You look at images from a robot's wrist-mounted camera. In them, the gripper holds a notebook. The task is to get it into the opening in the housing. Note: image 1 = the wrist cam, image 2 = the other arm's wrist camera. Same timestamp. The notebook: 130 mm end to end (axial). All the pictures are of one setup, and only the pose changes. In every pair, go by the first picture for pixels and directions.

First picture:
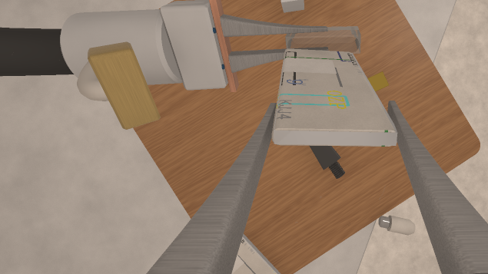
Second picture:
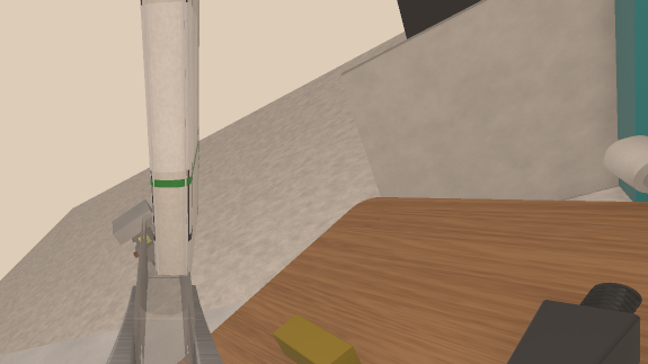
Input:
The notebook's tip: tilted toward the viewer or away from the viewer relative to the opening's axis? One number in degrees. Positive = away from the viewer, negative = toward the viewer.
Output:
3
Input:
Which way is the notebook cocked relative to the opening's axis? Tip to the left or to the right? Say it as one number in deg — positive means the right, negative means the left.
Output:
-5
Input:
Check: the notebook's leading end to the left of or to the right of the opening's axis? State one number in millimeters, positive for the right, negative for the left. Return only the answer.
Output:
-3.3
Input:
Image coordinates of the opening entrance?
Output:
(323, 45)
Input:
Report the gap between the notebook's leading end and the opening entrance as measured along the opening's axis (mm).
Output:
10.7

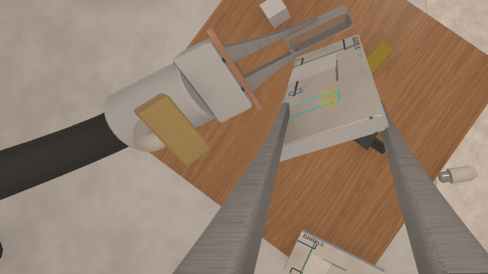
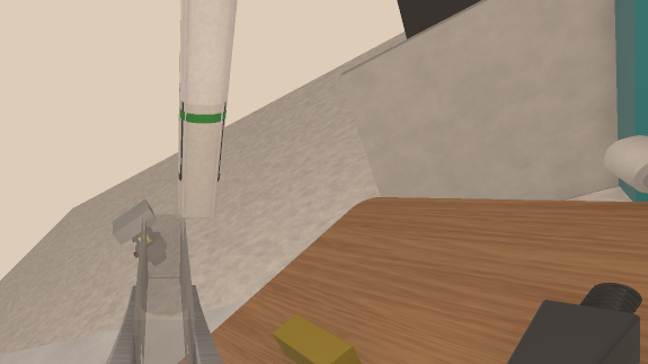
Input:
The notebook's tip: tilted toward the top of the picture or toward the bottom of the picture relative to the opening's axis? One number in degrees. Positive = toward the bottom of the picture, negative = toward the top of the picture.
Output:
-3
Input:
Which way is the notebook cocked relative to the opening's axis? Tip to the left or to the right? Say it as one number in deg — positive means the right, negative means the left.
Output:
7
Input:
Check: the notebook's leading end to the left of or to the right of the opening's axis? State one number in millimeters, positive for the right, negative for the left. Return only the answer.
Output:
3.3
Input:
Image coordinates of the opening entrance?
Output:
(320, 33)
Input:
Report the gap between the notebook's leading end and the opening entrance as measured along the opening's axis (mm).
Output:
32.1

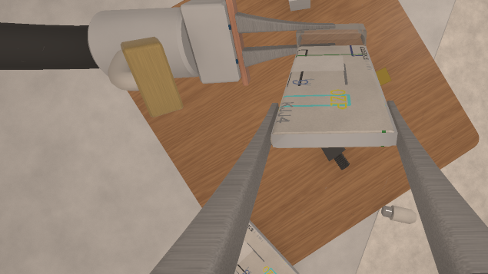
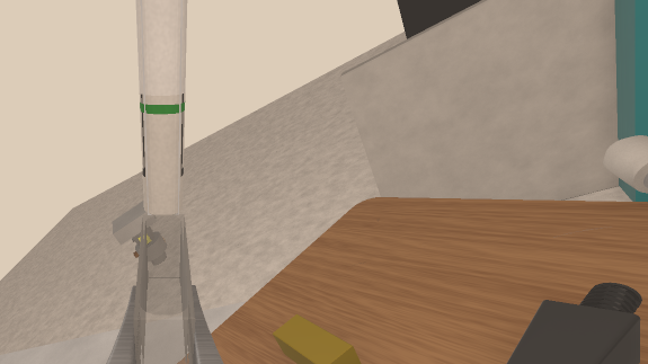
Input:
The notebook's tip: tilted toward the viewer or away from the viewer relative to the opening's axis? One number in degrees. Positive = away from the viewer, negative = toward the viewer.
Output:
0
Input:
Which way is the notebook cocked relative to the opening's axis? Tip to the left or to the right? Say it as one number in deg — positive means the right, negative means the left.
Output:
0
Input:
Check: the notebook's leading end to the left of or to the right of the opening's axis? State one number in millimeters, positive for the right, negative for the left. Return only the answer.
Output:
0.0
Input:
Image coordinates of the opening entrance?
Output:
(331, 41)
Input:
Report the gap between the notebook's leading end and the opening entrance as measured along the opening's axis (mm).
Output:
28.7

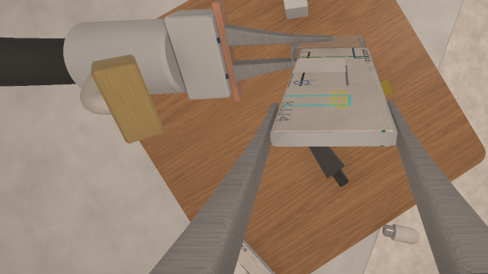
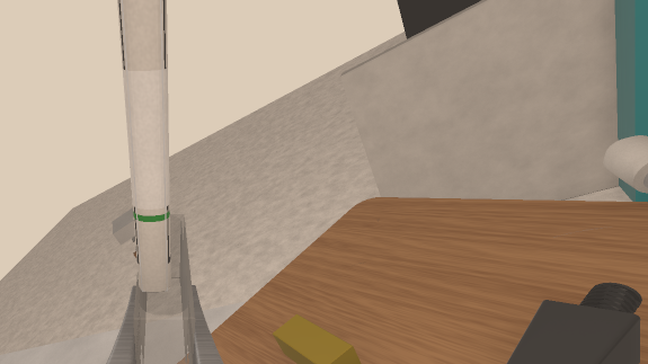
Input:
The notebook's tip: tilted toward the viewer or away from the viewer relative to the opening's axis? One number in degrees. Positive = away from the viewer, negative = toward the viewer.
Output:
1
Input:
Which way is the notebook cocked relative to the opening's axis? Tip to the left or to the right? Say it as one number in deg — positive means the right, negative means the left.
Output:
1
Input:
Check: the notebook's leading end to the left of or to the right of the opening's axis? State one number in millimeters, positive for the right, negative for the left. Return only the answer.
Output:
4.9
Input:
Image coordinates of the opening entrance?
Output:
(328, 55)
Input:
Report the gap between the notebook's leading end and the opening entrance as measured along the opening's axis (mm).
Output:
2.6

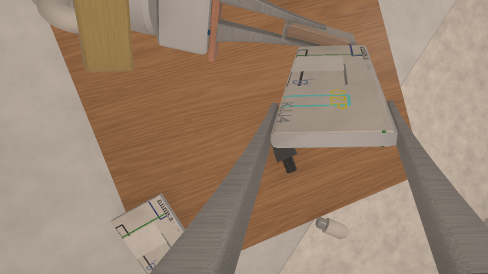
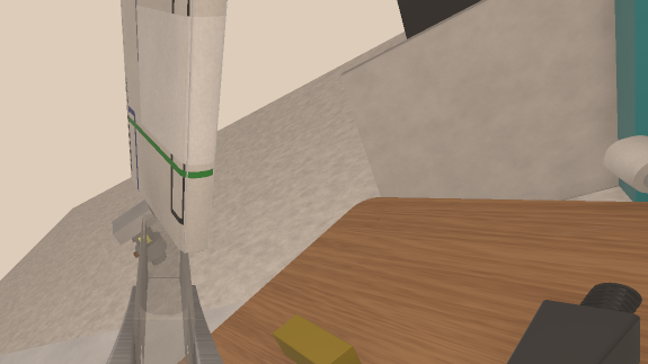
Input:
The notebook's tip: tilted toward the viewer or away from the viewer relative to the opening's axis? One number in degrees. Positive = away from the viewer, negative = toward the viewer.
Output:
1
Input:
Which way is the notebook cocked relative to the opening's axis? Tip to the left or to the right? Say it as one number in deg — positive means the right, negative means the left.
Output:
3
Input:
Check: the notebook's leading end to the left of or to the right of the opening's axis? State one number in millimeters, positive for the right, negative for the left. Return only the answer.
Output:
10.4
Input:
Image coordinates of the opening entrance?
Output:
(319, 42)
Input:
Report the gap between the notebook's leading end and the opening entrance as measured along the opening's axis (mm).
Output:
12.4

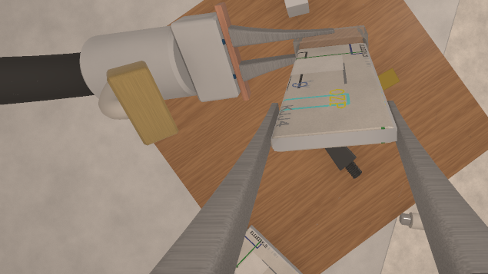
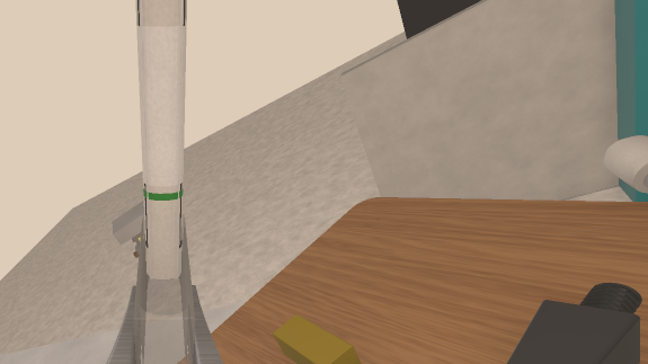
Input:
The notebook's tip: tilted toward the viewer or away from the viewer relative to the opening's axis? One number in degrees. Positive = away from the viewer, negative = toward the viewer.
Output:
0
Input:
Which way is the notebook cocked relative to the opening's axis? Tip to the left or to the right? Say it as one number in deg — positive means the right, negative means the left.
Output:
0
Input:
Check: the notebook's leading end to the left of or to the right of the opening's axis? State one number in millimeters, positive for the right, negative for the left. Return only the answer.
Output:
0.2
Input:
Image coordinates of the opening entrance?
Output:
(331, 47)
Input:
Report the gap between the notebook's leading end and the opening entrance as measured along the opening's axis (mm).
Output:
9.8
